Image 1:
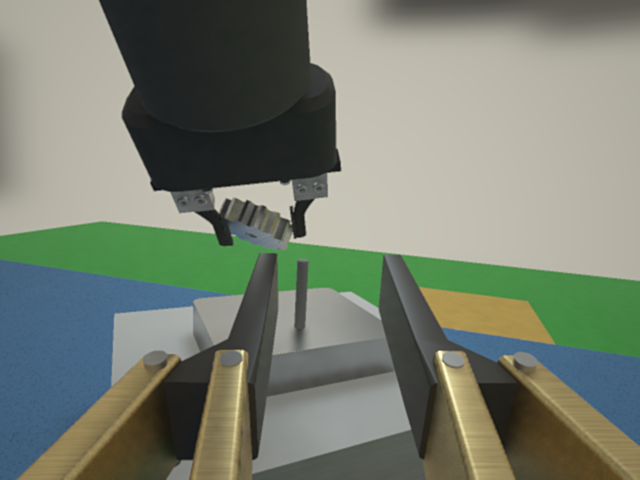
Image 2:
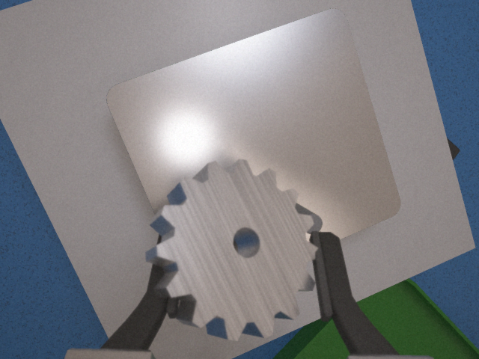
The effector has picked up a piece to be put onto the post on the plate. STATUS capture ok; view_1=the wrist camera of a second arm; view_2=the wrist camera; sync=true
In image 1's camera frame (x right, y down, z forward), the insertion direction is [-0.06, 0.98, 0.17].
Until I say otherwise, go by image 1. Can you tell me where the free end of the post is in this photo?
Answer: (303, 259)
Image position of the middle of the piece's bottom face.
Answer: (251, 235)
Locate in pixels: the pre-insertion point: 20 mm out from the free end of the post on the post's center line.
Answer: (304, 224)
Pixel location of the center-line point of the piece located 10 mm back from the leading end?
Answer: (257, 219)
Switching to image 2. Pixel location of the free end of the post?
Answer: (313, 224)
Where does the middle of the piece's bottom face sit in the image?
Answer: (226, 248)
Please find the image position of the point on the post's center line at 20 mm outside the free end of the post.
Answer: (341, 244)
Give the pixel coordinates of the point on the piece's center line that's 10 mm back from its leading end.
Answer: (242, 243)
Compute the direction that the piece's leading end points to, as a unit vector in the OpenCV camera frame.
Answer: [-0.43, 0.30, 0.85]
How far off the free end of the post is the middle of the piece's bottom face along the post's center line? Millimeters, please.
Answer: 13.2 mm
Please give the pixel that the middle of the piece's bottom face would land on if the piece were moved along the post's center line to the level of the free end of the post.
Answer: (221, 234)
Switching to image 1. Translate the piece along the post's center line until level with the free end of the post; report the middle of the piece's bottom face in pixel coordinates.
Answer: (250, 258)
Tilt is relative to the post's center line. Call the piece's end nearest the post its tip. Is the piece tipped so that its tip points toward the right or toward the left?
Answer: Its tip points toward the left.
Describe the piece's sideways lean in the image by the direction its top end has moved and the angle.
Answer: Right, 18°
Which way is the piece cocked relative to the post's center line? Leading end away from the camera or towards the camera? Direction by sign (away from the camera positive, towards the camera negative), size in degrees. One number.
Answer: -25
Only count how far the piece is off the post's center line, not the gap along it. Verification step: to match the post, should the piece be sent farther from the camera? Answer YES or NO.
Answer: YES
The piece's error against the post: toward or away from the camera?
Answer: Toward
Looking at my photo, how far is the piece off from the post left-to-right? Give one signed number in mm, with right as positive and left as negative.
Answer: -29.2 mm
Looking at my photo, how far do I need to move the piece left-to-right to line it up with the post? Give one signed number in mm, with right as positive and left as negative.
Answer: +29.2 mm
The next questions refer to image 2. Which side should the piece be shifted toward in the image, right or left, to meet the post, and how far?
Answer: Right, 29.2 mm
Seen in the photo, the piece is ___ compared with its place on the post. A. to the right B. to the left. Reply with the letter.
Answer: B
